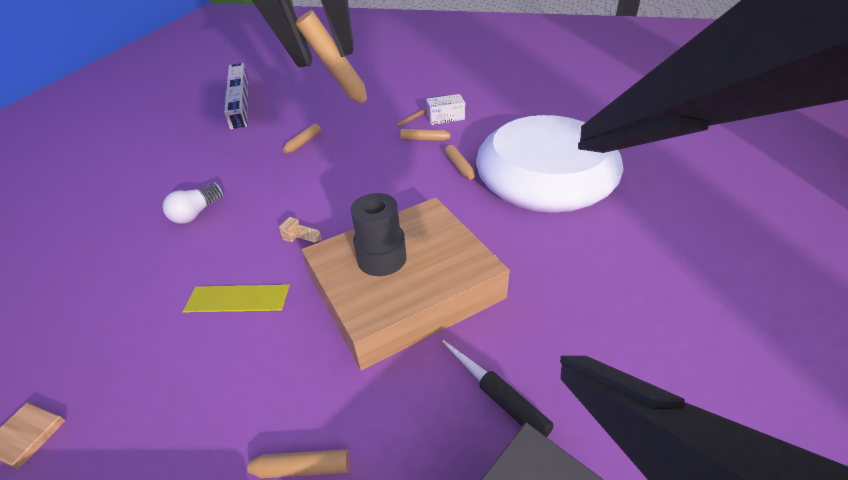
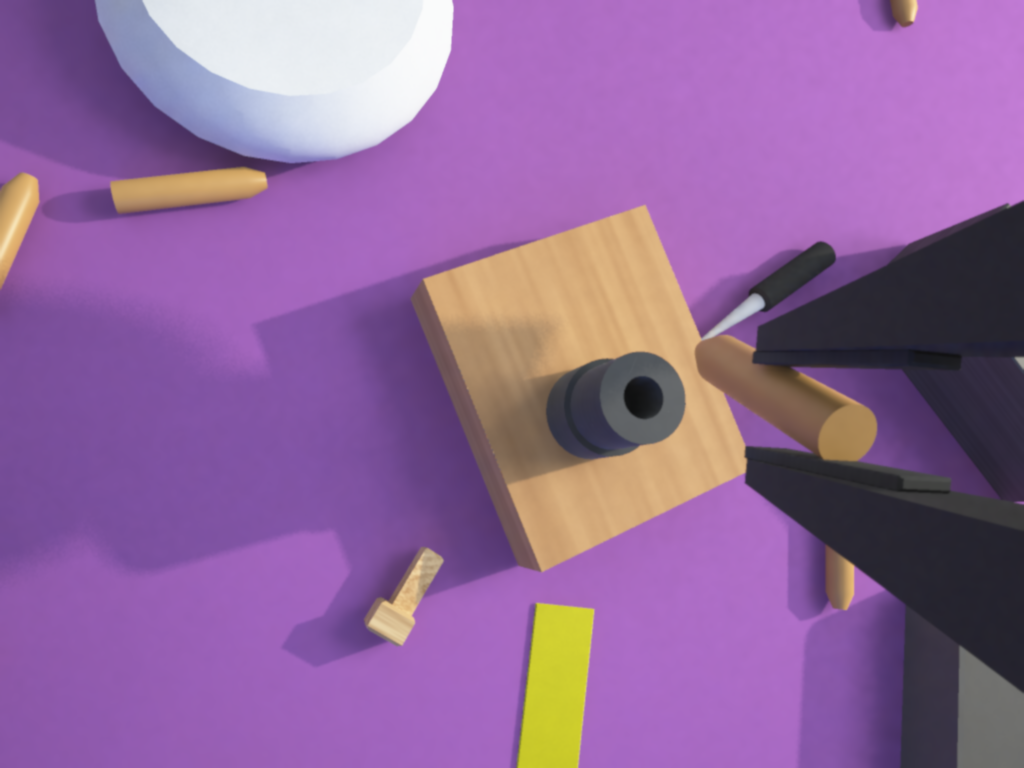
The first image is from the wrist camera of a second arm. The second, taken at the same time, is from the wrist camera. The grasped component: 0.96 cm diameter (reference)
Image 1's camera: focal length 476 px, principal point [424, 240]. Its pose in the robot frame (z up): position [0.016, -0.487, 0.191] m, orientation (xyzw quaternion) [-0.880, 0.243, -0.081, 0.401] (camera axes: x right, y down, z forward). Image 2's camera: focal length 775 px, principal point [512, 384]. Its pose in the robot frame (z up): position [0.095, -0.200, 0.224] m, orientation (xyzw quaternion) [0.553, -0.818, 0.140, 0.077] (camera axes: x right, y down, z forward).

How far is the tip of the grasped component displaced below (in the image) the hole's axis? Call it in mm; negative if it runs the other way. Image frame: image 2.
-5.8

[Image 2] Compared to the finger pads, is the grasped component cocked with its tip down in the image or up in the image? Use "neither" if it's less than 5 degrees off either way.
Up

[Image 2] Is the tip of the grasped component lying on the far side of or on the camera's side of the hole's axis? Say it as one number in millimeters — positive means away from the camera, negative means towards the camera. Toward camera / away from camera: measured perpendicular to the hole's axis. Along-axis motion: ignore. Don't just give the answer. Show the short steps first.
Image 2: tip at [705, 350], hole at [643, 397]
Image 1: tip at [363, 100], hole at [374, 206]
Let g be the gap along the axis, d the offset away from image 2's camera, and s the offset downward in image 2
s ≈ -5.8 mm
In image 2 it looks 14.1 mm out along the axis: 0.45 g + 0.89 d + 0.03 s = 14.1
In image 1 it looks 51.1 mm out along the axis: 0.8 g - 0.58 d - 0.16 s = 51.1
Solving: g = 54.4 mm, d = -11.5 mm
Answer: -11.5

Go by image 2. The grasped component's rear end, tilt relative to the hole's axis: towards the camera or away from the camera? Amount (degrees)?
Towards, 10 degrees

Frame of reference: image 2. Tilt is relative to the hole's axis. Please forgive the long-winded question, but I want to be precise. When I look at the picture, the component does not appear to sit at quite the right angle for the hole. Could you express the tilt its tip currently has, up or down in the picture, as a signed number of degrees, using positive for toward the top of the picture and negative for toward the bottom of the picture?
+25°

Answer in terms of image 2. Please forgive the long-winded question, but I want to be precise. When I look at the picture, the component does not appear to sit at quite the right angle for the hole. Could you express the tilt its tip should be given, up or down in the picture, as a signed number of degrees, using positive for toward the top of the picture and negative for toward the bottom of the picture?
-25°
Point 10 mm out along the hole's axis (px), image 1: [371, 191]
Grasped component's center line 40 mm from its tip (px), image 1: [309, 25]
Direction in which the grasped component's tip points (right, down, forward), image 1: [0.50, 0.62, 0.61]
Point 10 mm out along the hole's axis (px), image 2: [661, 392]
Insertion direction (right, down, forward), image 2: [-0.28, 0.14, 0.95]
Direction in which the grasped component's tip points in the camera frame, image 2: [-0.24, -0.32, 0.92]
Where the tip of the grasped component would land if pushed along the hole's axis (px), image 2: [598, 388]
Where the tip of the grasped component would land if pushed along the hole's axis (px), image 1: [376, 192]
